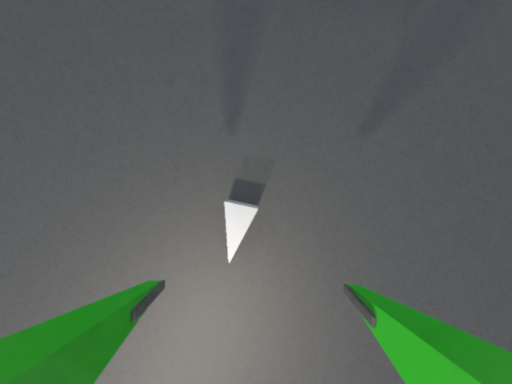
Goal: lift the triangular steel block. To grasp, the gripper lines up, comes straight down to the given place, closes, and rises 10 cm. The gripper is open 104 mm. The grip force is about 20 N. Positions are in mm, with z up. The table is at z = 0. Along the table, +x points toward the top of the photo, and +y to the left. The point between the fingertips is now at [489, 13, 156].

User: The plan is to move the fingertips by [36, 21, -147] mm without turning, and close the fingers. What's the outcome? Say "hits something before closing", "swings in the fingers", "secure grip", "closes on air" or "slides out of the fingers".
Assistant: secure grip

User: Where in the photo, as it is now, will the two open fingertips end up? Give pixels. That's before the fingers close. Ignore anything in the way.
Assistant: [191, 203] and [281, 205]

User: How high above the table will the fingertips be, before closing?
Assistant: 9 mm

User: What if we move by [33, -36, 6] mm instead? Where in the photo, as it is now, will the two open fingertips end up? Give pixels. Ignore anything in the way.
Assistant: [224, 230] and [411, 234]

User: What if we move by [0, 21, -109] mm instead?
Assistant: [183, 242] and [286, 244]

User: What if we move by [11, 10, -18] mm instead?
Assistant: [158, 256] and [318, 259]

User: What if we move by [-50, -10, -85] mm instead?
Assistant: [209, 302] and [322, 304]
